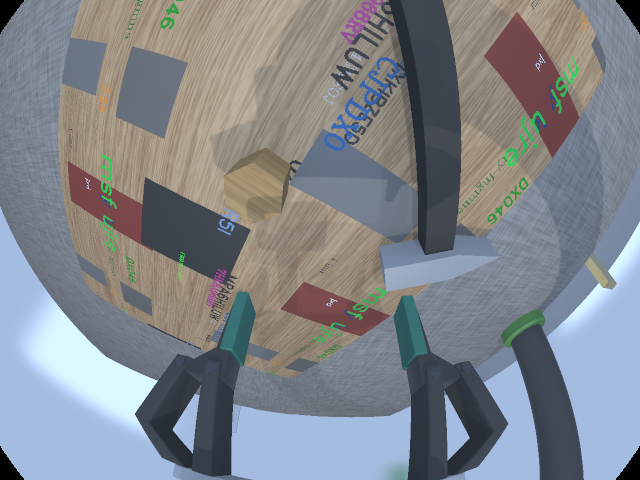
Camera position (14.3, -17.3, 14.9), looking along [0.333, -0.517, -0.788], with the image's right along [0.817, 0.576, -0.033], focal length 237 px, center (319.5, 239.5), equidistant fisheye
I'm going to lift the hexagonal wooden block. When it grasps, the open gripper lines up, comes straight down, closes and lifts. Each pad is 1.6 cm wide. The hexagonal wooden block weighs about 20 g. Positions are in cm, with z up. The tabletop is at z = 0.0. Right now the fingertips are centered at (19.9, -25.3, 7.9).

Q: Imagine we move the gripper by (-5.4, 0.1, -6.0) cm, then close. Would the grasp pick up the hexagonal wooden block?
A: Yes

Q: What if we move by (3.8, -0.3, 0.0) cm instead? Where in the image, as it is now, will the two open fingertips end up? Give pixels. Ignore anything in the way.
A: (310, 330) and (431, 326)

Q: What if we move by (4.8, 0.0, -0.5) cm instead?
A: (327, 326) and (440, 322)
